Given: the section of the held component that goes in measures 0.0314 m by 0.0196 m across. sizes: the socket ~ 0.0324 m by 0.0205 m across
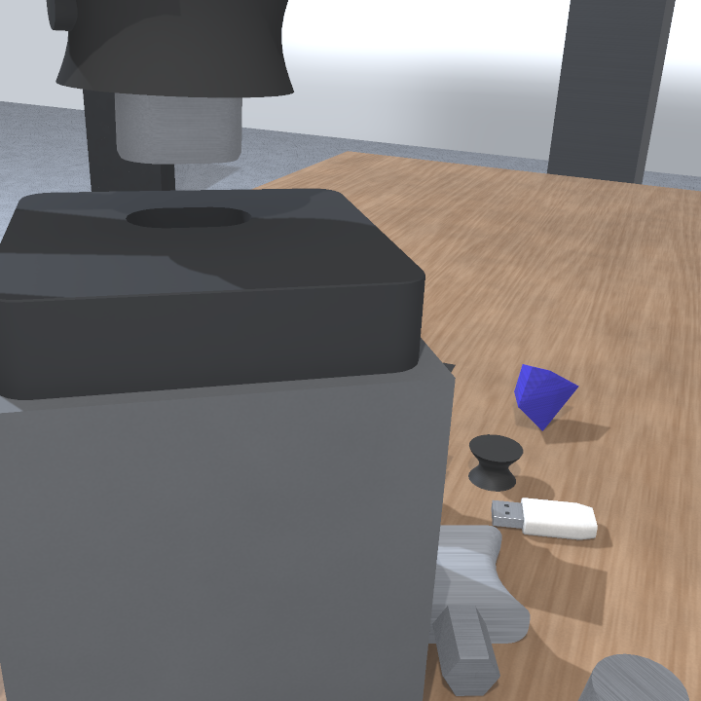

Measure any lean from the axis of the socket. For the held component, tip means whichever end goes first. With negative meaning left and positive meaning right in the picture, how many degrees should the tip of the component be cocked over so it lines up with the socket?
2°
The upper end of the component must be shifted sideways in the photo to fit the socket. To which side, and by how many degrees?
Left, 2°
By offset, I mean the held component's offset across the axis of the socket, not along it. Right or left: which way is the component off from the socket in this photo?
It's off to the left.
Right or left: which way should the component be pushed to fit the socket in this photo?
It should be pushed to the right.
